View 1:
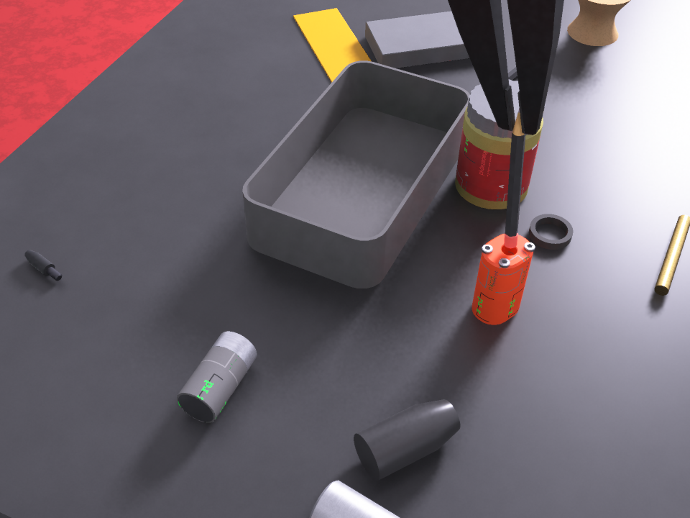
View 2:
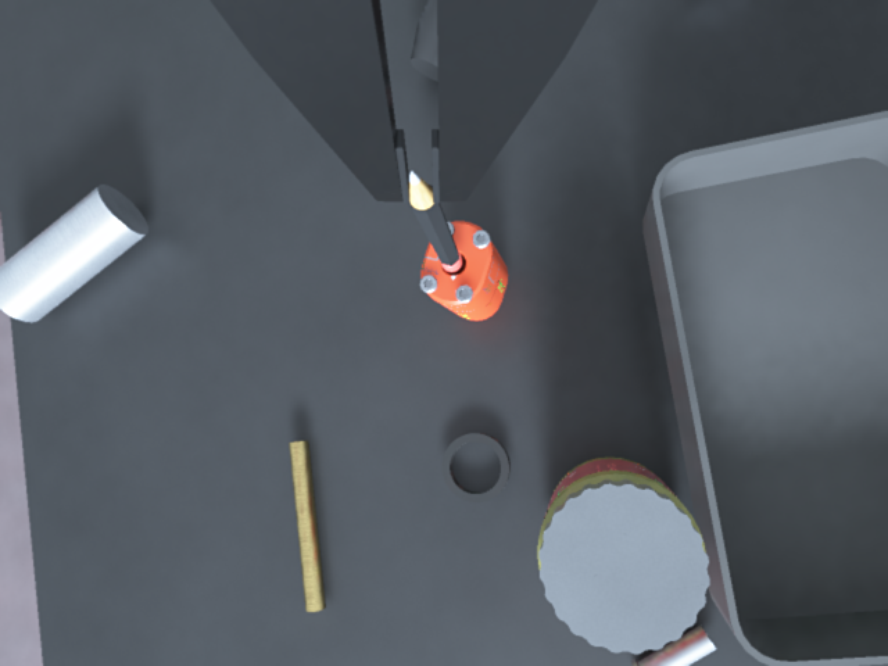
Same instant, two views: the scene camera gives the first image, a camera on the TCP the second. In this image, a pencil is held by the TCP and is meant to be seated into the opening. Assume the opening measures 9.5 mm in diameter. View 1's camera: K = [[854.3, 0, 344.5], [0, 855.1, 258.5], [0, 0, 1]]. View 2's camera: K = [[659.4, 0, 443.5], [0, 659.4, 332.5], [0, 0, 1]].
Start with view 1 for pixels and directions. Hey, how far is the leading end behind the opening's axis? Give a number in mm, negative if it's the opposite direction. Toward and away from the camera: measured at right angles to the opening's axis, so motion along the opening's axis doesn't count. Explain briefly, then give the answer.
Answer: View 1: leading end at x=510, y=245, opening at x=509, y=249
View 2: leading end at x=451, y=261, opening at x=453, y=262
Let g be the gap along the axis, d the offset away from view 1's camera, and s the offset to the right in view 1
s ≈ 0.1 mm
In view 1 it looks 2.7 mm out along the axis: 0.71 g + 0.7 d = 2.7
In view 2 it looks 0.8 mm out along the axis: 0.28 g - 0.87 d + 0.42 s = 0.8
Solving: g = 3.5 mm, d = 0.3 mm
Answer: 0.3
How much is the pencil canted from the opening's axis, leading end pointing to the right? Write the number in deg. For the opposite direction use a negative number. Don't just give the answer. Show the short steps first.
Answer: Leading end at x=510, y=245
50 mm back along its center line: x=515, y=180
If it were straight, that would be at x=524, y=183
The difference has a component of 9.2 px to the left
At about 1.78 px/mm, that's 9.2 / 1.78 = 5.2 mm
Its tail end leans asin(5.2 / 50) = 6° that way, so its leading end points to the right
Answer: 6
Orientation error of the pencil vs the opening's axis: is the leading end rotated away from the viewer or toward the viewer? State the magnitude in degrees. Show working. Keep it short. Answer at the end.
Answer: If it were straight, the pencil would be seen about 46° from end-on
It's seen about 48° from end-on
Its tail end leans 48 - 46 = 2° away from the viewer, so its leading end points toward the viewer
Answer: Toward, 2°
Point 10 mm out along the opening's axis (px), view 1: x=511, y=237
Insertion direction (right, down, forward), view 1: [-0.01, 0.69, 0.72]
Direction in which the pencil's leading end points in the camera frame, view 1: [0.08, 0.73, 0.68]
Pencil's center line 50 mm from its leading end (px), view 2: x=437, y=229
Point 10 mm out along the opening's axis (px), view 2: x=448, y=257
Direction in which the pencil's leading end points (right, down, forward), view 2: [0.10, 0.09, 0.99]
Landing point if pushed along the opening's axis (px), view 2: x=453, y=263
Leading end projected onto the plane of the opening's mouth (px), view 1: x=509, y=249
